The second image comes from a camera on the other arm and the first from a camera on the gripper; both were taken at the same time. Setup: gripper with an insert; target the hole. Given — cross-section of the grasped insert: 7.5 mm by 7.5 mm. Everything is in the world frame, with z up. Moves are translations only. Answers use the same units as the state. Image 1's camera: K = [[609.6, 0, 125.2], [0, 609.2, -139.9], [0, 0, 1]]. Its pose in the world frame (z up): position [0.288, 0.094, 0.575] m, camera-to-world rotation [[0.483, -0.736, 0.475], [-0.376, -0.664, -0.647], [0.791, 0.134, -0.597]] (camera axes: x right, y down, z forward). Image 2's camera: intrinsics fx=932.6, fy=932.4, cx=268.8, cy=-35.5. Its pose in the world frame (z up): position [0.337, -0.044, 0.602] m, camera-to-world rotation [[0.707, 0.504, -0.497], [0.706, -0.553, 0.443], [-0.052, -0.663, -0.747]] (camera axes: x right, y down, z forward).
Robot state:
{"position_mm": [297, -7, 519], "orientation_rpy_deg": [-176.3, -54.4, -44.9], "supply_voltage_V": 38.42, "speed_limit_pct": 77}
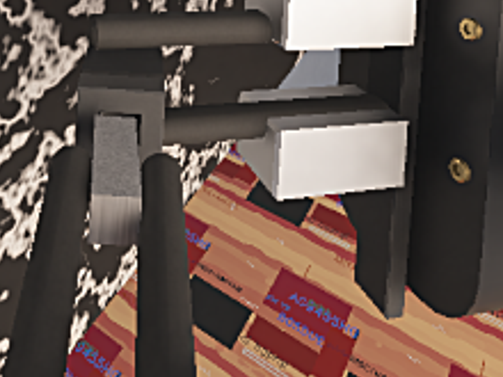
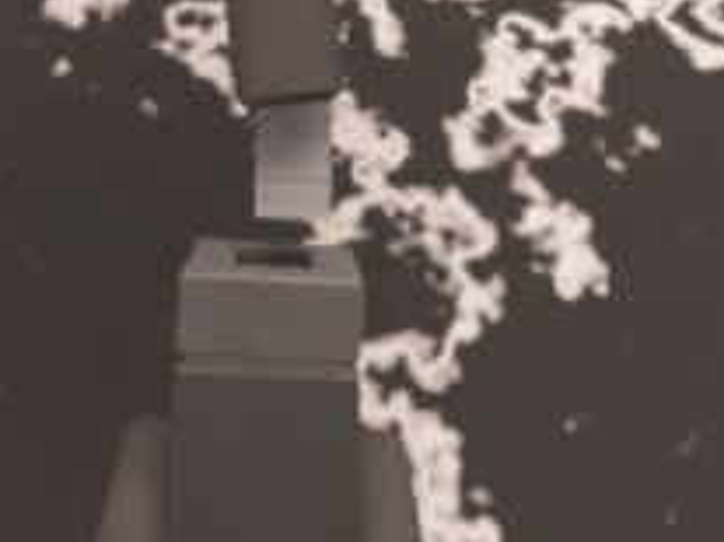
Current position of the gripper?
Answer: [297, -7, 519]

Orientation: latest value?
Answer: [-176.3, -54.4, -44.9]
